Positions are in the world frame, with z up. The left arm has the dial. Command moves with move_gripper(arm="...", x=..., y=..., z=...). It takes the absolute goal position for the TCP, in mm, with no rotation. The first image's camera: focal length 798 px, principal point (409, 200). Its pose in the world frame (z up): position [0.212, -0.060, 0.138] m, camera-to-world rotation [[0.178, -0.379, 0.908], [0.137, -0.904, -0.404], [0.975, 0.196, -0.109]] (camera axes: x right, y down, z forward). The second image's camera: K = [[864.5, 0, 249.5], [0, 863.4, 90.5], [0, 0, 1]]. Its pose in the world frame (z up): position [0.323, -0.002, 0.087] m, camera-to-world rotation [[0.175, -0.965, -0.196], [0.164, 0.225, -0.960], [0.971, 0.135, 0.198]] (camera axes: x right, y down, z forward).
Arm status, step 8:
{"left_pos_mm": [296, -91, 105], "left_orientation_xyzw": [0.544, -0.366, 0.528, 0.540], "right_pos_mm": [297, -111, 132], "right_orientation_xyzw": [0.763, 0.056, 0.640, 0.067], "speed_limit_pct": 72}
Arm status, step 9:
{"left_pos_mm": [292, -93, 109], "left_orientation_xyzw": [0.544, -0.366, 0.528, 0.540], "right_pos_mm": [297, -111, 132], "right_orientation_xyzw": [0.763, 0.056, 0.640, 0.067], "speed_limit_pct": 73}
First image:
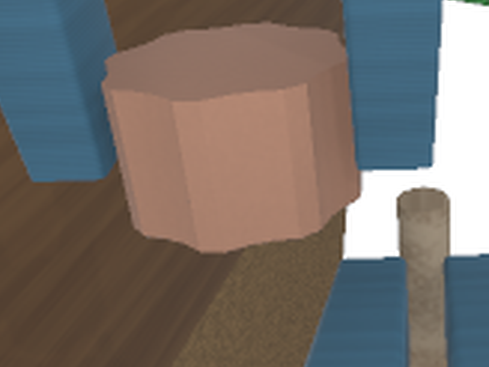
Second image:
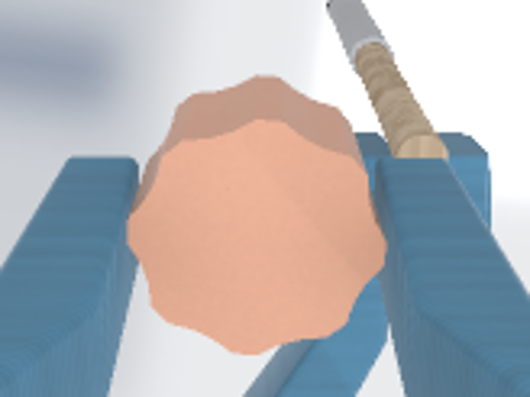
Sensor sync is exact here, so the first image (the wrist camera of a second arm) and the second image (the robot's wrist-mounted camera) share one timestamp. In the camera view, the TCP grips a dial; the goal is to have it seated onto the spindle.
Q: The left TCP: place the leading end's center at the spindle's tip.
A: move_gripper(arm="left", x=298, y=-92, z=129)
